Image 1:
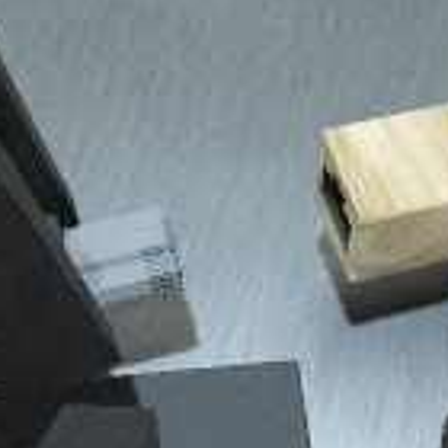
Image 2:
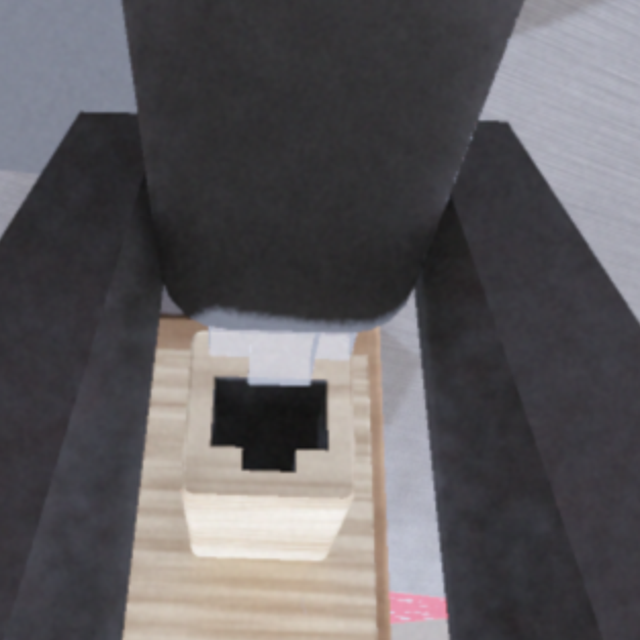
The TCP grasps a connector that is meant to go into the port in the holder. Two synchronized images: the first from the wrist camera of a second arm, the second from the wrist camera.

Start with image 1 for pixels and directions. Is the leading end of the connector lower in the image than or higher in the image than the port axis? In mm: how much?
Lower, 0.4 mm
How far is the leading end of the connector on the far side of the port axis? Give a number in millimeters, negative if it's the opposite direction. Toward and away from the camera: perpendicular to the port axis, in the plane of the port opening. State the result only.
0.7
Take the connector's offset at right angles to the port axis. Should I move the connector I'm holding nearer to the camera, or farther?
I should move it nearer.
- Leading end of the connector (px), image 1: (172, 250)
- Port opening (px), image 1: (335, 208)
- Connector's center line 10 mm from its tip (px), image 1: (104, 267)
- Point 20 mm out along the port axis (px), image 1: (204, 239)
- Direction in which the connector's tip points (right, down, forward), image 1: [0.95, -0.24, 0.19]
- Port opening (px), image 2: (270, 412)
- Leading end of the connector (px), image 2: (280, 319)
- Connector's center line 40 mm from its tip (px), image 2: (310, 50)
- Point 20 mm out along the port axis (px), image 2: (277, 348)
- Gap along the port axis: 24.9 mm
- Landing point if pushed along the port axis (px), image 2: (270, 404)
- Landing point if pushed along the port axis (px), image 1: (335, 211)
